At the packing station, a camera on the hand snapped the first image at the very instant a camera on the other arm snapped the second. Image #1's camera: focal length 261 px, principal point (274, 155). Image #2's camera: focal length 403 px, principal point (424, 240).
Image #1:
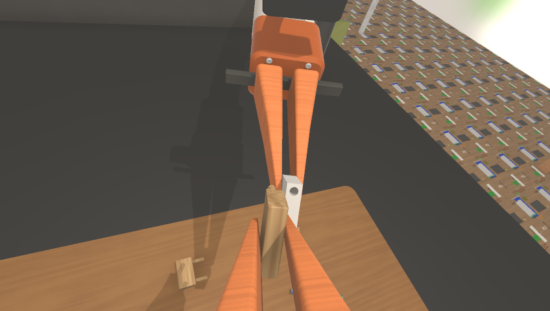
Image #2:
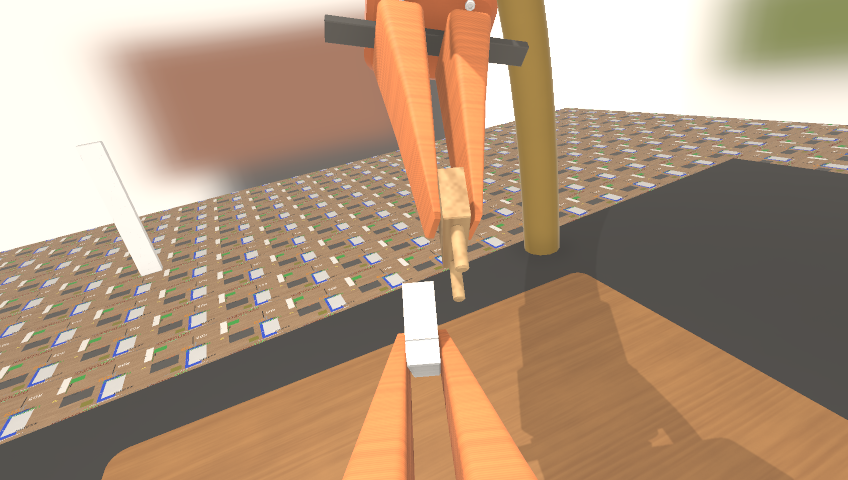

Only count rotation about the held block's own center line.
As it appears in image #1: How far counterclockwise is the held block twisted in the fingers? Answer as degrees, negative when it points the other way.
-12
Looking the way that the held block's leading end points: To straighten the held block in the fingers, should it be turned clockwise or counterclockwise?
Counterclockwise
